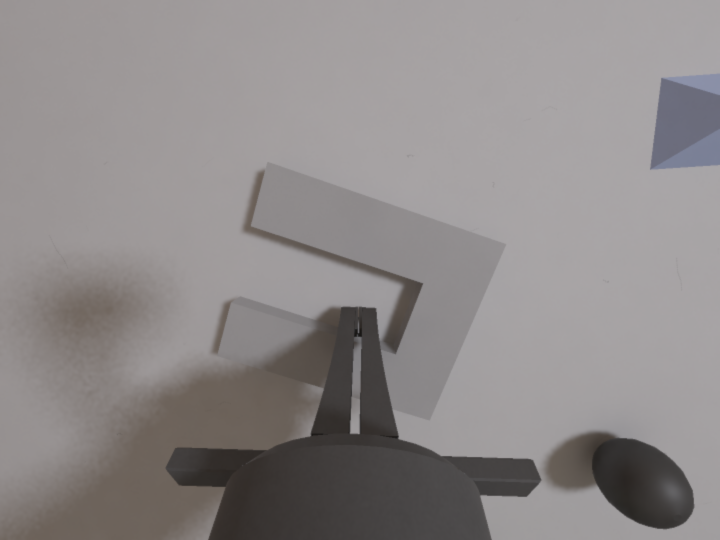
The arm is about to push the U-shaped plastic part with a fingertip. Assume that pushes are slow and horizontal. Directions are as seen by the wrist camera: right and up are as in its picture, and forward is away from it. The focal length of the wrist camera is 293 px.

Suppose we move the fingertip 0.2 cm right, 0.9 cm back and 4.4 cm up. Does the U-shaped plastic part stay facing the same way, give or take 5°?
Yes
